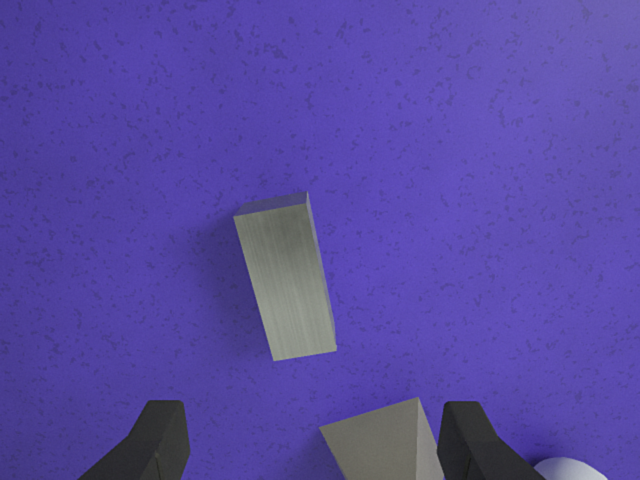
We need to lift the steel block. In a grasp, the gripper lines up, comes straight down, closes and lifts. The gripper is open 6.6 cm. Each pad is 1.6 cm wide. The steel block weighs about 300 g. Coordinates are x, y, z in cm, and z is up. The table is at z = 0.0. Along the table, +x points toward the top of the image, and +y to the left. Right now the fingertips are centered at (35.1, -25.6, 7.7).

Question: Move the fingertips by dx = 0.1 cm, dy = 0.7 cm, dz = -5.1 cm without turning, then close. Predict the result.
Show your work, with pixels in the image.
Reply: Open fingertips: (212, 317) and (380, 318)
Their height above the table: 2.6 cm
Way in: clear.
Between the pads: nothing. They close 0.5 cm short of it.
Answer: The fingers miss it, and close on air.
